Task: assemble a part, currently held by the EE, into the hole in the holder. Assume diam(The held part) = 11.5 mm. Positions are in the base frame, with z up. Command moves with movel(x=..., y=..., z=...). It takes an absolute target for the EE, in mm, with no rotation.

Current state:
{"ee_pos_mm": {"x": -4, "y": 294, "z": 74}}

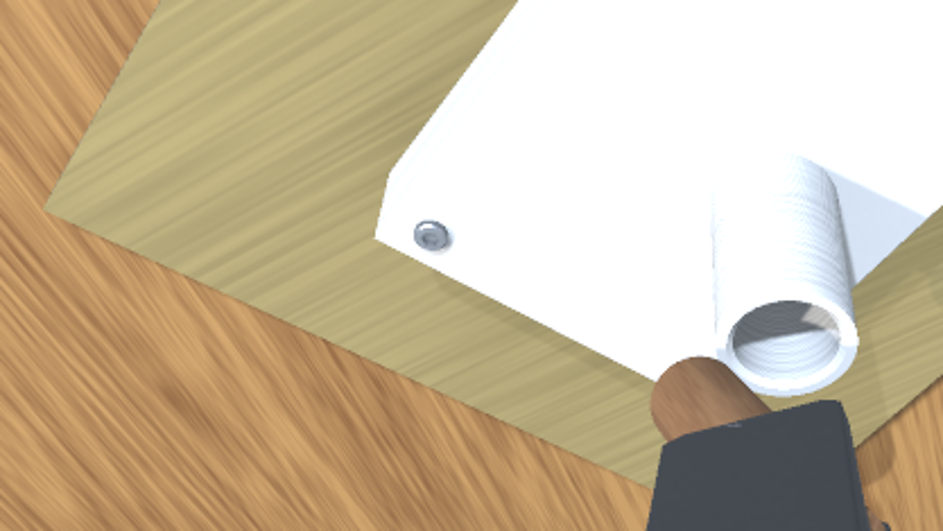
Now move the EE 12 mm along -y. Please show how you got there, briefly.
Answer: Now at {"x": -4, "y": 294, "z": 74}
Move by {"x": 0, "y": -12, "z": 0}
x: -4 + 0 = -4
y: 294 - 12 = 282
z: 74 + 0 = 74
So: movel(x=-4, y=282, z=74)
